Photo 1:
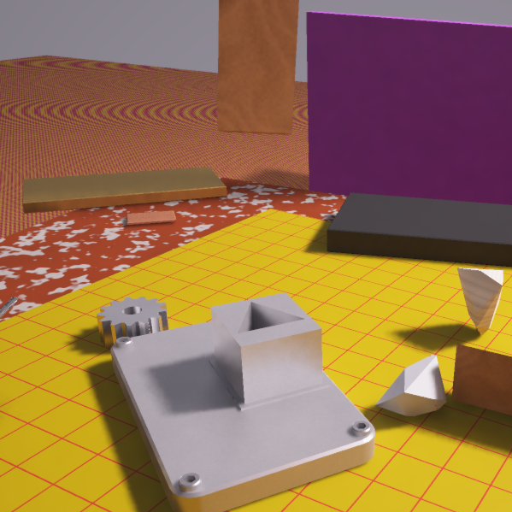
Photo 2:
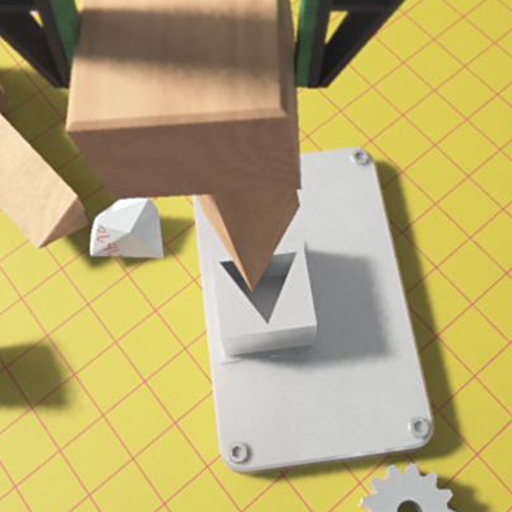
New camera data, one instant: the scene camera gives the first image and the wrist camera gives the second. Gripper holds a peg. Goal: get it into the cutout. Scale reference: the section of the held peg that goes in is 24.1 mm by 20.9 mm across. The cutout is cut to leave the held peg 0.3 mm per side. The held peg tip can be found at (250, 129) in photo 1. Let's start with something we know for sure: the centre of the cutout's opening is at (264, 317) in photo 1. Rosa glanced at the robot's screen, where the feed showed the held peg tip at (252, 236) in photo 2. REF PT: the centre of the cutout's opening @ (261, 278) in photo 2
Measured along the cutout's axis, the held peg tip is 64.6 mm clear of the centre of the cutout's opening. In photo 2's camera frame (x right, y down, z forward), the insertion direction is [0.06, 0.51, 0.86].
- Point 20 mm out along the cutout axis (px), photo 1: (262, 266)
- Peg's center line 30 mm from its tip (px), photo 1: (253, 32)
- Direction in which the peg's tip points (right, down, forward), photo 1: [-0.12, 0.91, 0.40]
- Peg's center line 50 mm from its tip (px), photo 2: (220, 147)
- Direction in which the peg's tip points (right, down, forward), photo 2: [0.14, 0.49, 0.86]
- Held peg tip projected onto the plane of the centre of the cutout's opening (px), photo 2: (259, 312)
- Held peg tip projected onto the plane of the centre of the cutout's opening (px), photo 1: (259, 305)
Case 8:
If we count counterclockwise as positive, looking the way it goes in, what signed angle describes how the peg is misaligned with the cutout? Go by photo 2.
-7°
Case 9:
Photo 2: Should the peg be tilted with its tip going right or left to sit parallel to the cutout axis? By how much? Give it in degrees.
Left, 5°
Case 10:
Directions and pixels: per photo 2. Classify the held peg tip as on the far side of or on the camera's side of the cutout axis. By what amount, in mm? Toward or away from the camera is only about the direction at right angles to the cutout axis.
Camera's side, 10 mm
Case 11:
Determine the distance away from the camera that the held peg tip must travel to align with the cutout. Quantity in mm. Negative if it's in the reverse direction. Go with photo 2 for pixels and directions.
10
